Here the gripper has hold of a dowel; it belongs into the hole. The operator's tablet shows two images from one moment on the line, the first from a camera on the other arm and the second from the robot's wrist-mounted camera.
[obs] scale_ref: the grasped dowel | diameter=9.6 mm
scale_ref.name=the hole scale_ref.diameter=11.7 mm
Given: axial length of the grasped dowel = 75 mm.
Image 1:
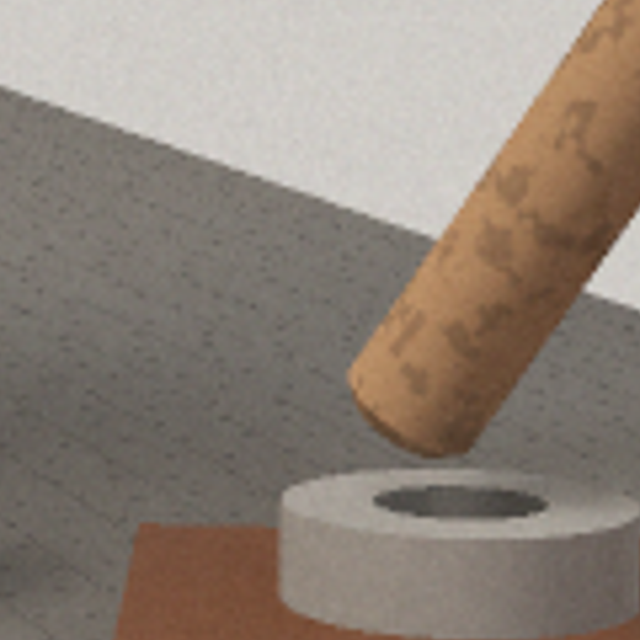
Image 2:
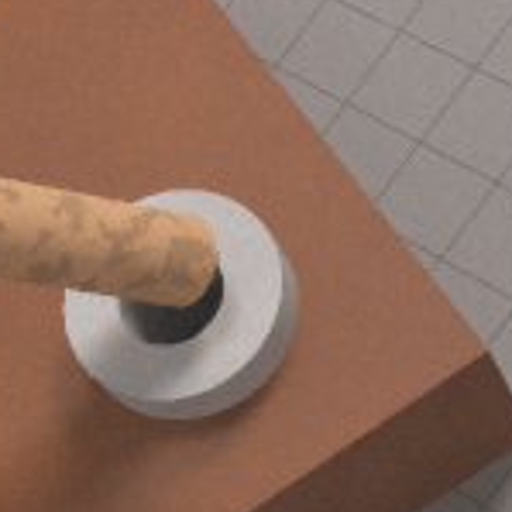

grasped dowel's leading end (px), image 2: x=196, y=263
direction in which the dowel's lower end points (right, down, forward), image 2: [0.88, 0.09, 0.46]
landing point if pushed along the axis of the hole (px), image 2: x=209, y=279
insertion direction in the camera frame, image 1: [0.00, 1.00, 0.08]
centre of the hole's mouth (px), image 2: x=170, y=293
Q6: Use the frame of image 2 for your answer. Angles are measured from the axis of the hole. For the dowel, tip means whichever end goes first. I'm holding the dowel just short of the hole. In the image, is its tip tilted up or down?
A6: Up
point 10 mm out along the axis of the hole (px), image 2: x=140, y=260
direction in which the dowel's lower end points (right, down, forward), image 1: [-0.49, 0.80, 0.33]
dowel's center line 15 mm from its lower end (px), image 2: x=79, y=242
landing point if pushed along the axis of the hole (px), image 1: x=397, y=497
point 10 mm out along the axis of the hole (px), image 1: x=462, y=355
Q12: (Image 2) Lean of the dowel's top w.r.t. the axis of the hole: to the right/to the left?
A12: left
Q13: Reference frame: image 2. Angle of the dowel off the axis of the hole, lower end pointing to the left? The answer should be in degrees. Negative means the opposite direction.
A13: -34
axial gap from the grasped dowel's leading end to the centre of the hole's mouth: 4.8 mm
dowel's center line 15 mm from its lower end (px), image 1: x=519, y=251
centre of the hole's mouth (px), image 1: x=460, y=502
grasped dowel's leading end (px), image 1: x=397, y=426
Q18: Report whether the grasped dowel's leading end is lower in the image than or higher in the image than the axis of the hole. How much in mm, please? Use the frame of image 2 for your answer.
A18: 0.7 mm higher
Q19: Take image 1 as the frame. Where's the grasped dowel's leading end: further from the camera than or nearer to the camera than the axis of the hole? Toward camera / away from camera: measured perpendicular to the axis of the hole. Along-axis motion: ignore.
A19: further
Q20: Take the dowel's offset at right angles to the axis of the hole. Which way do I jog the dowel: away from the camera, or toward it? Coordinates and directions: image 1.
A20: toward
